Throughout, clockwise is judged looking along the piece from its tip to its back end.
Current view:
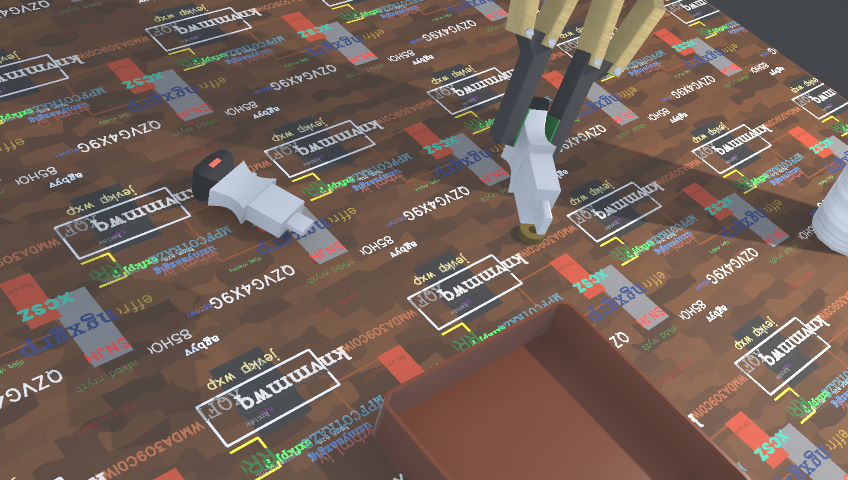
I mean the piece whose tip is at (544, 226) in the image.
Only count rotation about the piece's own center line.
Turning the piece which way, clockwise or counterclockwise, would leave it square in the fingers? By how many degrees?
19 degrees clockwise
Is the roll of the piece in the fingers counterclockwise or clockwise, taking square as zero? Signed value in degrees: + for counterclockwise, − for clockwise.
+19
